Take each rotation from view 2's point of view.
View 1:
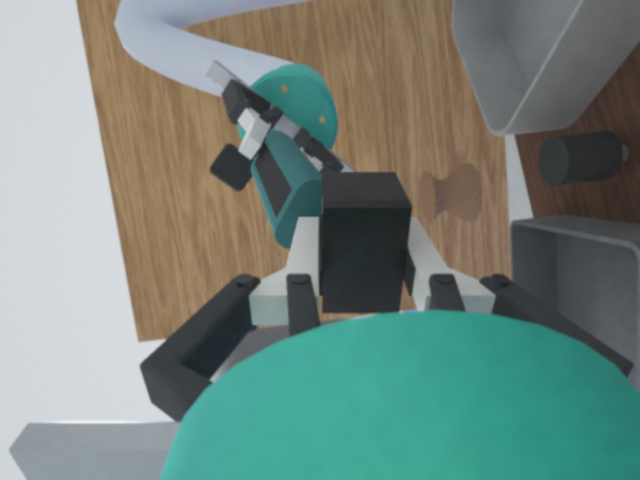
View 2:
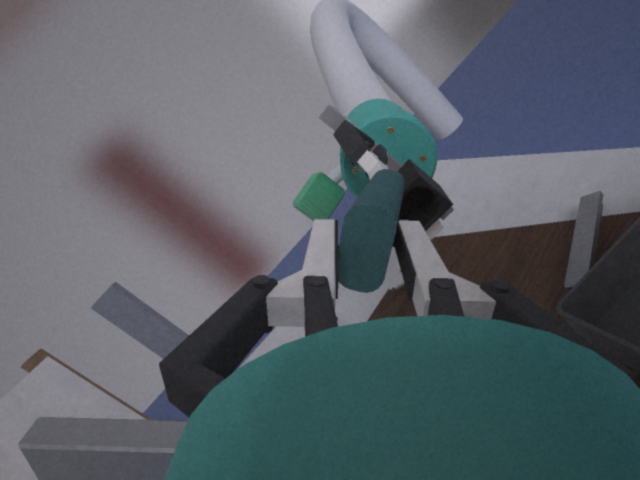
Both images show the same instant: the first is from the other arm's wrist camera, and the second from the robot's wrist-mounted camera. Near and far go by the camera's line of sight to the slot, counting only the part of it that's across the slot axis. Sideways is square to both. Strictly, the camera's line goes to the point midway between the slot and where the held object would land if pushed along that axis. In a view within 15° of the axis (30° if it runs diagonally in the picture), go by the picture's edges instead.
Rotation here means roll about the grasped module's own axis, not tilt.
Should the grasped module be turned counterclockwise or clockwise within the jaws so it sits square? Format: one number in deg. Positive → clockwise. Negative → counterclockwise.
-9
